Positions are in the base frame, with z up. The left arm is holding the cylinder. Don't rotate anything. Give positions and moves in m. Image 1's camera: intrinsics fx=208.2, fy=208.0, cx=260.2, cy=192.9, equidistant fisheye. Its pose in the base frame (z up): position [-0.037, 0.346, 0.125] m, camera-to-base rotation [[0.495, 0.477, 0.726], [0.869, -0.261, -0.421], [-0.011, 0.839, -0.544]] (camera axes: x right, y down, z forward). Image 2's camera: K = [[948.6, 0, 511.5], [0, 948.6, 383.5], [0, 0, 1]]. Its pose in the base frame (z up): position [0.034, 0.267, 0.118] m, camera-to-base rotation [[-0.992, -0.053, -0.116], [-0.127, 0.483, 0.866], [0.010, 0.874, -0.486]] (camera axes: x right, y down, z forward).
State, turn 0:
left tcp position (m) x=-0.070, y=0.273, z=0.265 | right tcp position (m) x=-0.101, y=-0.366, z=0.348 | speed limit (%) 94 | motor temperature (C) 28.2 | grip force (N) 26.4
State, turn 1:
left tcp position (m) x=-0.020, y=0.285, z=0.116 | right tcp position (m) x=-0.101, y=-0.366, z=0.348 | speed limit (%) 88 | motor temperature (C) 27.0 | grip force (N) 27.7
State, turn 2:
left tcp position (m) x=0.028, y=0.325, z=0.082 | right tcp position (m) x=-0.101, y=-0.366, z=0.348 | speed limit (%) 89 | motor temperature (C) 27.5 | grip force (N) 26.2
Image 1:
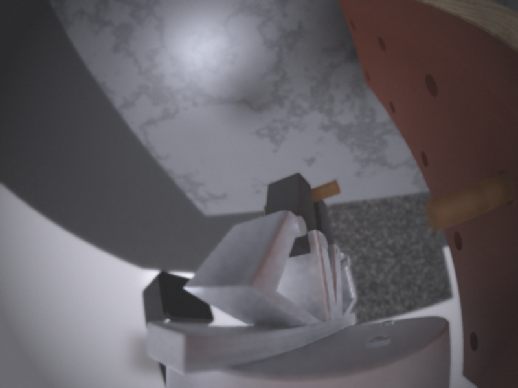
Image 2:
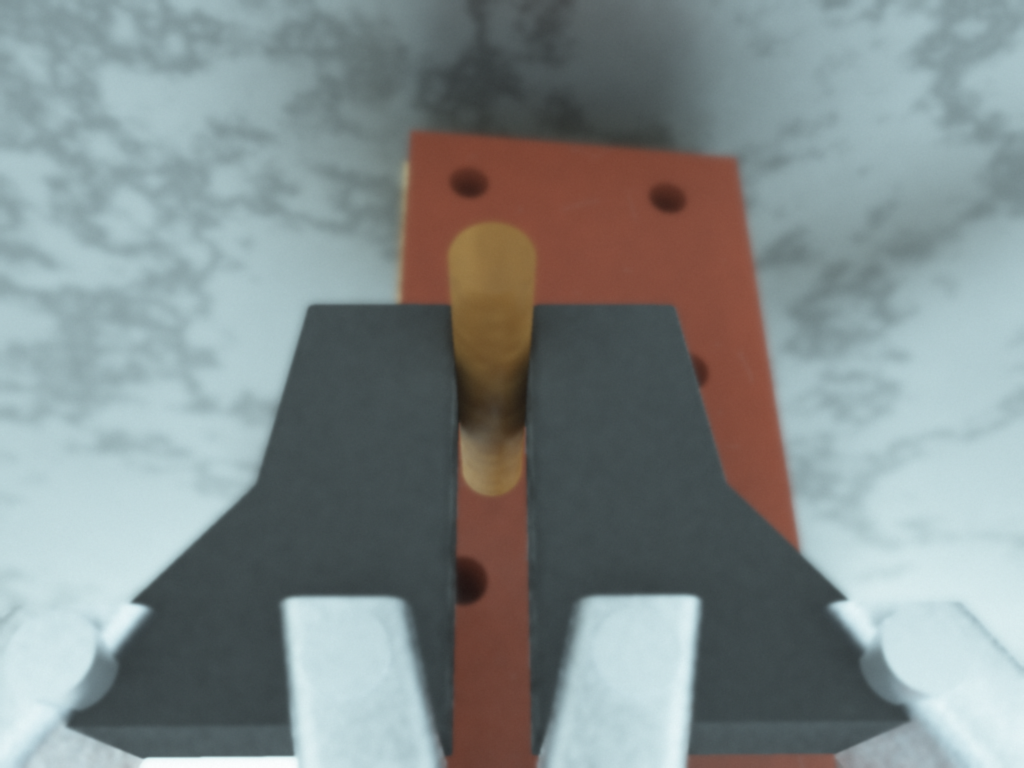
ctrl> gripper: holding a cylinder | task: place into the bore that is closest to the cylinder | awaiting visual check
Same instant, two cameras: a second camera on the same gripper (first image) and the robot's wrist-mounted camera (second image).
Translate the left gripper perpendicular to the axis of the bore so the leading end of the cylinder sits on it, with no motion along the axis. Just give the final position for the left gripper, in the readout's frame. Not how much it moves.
x=0.028, y=0.325, z=0.081
